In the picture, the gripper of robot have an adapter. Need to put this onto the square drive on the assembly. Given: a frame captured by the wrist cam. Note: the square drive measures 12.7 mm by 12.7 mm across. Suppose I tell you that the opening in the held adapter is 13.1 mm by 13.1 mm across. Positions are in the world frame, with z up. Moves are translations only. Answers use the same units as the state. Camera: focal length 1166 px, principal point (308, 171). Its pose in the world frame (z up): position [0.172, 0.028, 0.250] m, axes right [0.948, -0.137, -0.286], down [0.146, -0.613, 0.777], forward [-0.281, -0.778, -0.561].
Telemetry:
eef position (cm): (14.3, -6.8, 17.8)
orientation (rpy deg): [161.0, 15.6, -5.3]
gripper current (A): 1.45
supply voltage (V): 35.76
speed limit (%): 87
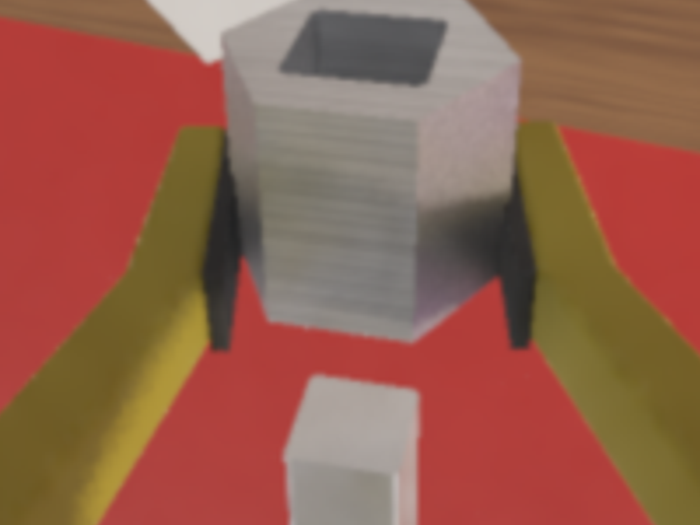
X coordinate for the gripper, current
14.3

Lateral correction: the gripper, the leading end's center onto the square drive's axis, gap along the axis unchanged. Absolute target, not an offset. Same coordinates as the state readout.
(14.1, -6.8, 17.9)

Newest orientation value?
[161.0, 15.6, -5.3]
